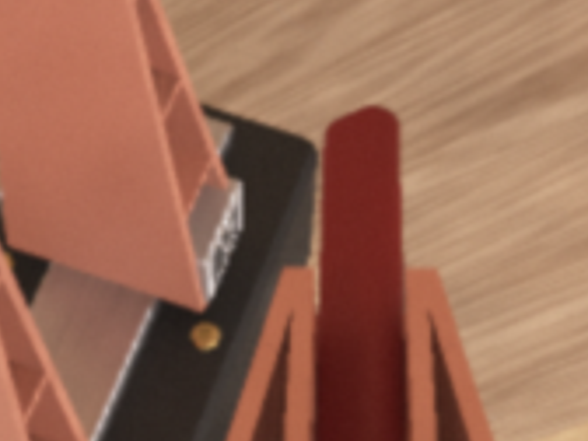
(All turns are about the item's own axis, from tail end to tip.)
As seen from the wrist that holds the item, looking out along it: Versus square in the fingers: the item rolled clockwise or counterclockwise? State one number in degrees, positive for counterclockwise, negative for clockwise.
30

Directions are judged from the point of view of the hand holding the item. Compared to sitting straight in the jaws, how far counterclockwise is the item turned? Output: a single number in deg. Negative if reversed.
30

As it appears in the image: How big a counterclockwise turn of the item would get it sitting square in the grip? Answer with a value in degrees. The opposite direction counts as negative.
-30

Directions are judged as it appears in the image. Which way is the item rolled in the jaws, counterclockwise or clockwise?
Counterclockwise
